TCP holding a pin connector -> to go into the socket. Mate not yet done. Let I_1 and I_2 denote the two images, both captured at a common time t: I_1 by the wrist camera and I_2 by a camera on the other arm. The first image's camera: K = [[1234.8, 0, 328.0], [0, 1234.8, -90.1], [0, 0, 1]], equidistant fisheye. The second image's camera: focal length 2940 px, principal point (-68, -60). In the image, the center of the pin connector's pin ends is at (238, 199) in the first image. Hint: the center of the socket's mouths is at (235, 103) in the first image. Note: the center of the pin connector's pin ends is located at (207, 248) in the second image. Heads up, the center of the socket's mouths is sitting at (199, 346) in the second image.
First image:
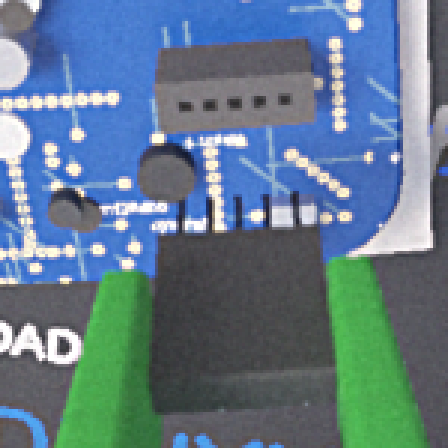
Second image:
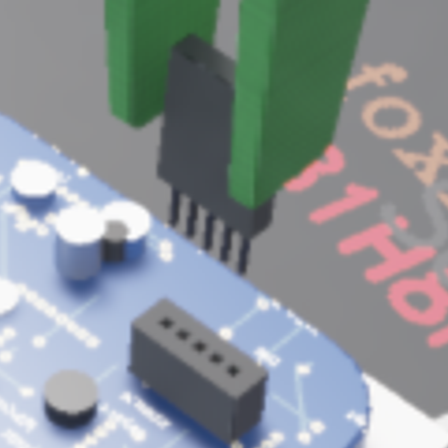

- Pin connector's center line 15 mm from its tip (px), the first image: (241, 298)
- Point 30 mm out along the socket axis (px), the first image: (237, 280)
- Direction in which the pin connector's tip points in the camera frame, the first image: [-0.08, -0.33, 0.94]
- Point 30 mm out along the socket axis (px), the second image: (219, 159)
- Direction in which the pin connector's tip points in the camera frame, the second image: [-0.03, 0.77, 0.64]
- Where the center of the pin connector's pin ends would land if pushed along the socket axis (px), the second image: (196, 350)
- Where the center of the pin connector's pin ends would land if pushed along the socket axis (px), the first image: (237, 109)

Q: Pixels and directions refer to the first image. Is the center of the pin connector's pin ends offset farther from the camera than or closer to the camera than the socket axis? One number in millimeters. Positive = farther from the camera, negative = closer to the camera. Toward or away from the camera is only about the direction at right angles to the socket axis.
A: 0.7

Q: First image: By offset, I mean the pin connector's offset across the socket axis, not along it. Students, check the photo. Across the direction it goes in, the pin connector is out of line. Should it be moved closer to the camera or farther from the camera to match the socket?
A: Closer

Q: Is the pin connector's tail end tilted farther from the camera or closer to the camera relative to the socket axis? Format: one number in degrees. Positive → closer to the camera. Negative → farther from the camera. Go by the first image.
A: 1

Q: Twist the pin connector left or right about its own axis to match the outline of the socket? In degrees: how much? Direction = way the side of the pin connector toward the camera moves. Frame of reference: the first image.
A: 1° left
